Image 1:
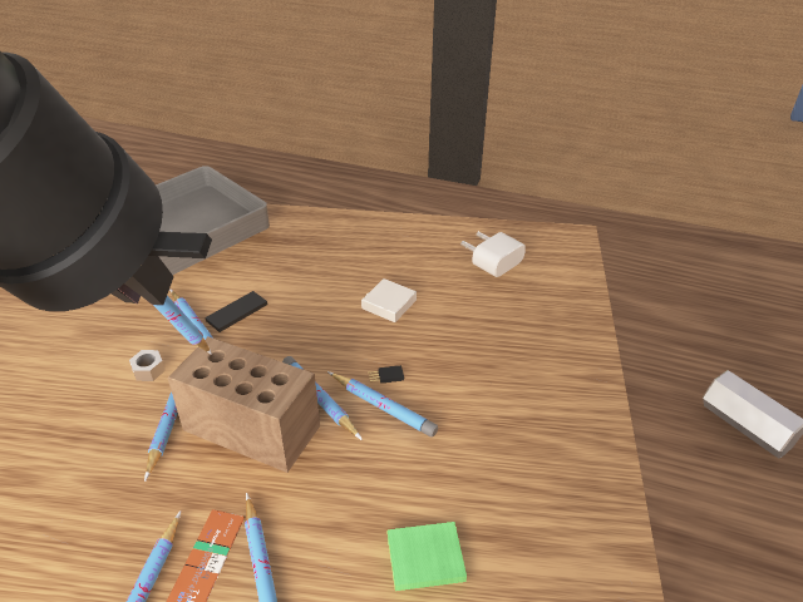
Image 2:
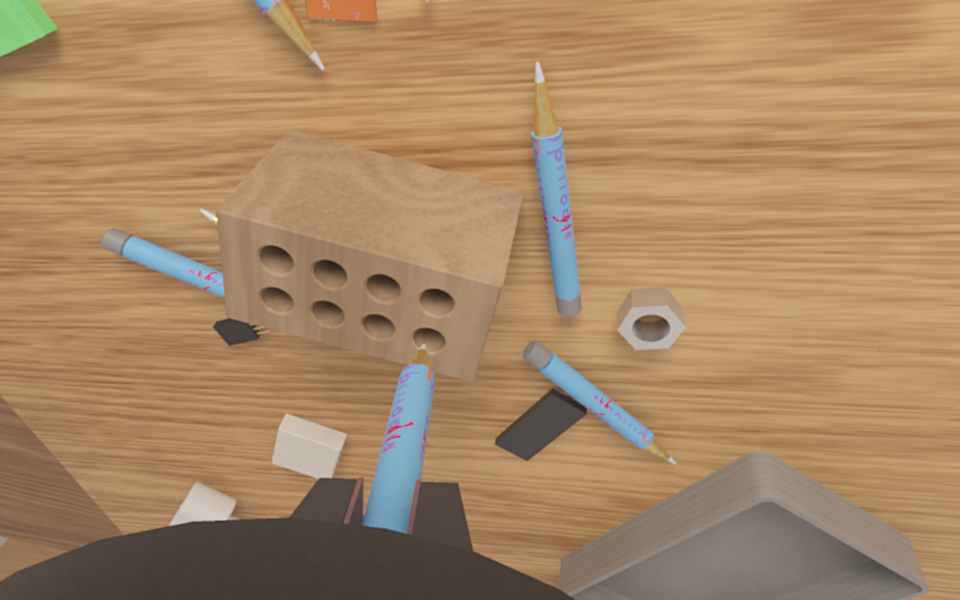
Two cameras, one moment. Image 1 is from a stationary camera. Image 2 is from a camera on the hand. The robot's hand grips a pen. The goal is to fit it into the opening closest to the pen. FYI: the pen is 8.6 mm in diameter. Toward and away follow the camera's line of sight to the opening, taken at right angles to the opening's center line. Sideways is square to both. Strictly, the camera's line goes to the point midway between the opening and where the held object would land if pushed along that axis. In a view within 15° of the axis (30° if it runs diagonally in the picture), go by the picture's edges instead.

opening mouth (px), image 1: [216, 356]
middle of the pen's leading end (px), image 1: [211, 353]
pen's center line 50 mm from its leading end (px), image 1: [169, 309]
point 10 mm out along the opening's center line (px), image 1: [213, 343]
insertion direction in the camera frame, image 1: [0.00, 0.76, 0.65]
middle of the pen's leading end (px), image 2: [424, 345]
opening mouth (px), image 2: [428, 341]
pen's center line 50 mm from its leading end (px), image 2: [402, 454]
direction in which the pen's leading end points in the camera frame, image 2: [-0.01, -0.35, 0.94]
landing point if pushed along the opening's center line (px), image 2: [429, 330]
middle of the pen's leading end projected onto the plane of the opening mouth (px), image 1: [213, 360]
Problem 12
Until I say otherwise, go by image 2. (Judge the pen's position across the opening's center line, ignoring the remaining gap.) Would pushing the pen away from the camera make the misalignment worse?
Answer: No
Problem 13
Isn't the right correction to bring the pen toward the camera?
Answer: No
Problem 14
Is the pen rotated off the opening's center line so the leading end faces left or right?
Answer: left
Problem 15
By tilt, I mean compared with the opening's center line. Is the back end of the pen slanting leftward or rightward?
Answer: It slants rightward.
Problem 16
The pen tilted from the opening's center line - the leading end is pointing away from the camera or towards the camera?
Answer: away
